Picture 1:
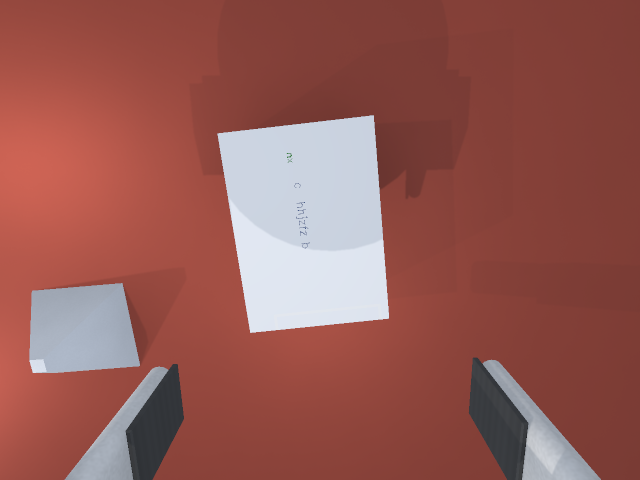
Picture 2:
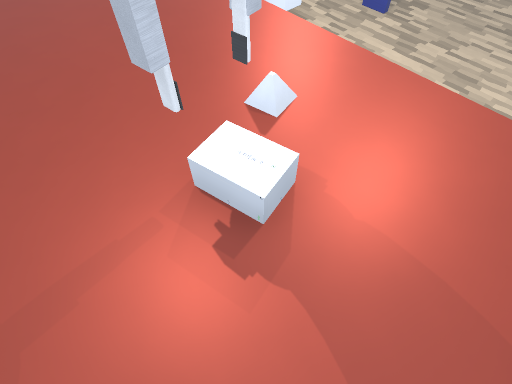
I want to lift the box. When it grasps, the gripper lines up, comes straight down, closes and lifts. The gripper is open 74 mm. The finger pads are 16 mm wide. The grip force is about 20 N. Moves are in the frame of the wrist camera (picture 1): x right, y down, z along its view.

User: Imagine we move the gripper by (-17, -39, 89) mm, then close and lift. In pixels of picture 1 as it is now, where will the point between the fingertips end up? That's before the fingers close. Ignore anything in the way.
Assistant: (287, 238)

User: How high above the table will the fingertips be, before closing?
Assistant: 24 mm

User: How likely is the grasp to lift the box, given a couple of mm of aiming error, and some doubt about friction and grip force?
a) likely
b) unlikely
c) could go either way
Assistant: b
